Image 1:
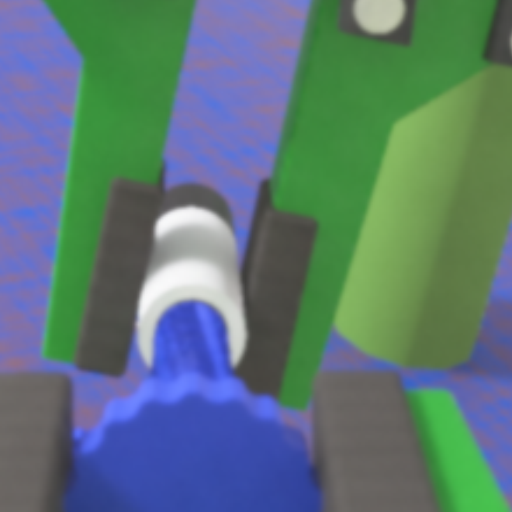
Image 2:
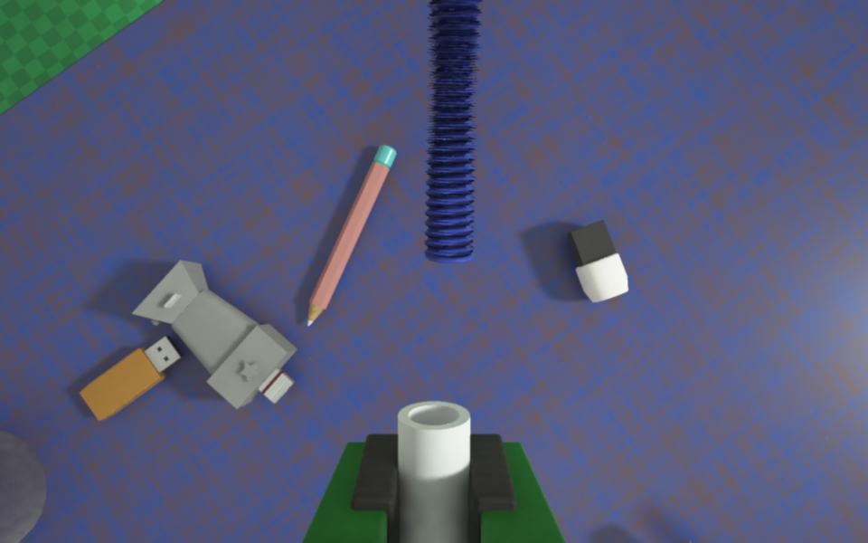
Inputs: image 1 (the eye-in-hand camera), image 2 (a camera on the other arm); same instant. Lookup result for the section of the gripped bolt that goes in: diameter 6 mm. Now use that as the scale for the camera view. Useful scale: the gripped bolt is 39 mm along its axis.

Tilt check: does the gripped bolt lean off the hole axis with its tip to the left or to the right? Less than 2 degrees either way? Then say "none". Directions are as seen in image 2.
none
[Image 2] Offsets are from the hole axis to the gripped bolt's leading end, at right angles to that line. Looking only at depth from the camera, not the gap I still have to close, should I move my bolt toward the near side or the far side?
Toward the far side.
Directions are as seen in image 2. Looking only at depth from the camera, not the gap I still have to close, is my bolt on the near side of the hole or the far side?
It's on the near side.
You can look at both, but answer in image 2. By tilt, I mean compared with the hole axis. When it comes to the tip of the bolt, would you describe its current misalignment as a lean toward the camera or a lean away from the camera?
Away
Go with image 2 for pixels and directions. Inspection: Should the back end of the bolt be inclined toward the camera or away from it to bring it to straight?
The back end should be inclined 5.0° away from the camera.
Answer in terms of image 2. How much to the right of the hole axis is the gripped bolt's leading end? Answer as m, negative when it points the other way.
+0.002
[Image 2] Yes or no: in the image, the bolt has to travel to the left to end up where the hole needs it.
Yes
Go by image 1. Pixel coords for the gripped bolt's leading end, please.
(191, 337)
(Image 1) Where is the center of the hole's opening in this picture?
(191, 335)
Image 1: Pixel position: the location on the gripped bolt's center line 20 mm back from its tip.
(192, 415)
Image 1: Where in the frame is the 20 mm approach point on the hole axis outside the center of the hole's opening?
(192, 420)
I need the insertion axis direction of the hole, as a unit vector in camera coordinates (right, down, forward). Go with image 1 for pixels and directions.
[0.00, -0.13, 0.99]
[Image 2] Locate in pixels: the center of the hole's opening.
(433, 414)
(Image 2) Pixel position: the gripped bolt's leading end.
(448, 257)
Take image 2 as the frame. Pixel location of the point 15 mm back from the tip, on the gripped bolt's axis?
(451, 128)
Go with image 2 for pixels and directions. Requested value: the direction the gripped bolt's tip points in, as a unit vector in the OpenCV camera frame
[-0.02, 0.96, 0.26]
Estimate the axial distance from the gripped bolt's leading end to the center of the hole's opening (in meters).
0.023
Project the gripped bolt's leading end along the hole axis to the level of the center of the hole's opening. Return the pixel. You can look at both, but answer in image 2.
(448, 439)
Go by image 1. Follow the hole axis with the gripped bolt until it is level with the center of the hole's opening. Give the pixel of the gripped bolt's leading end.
(190, 251)
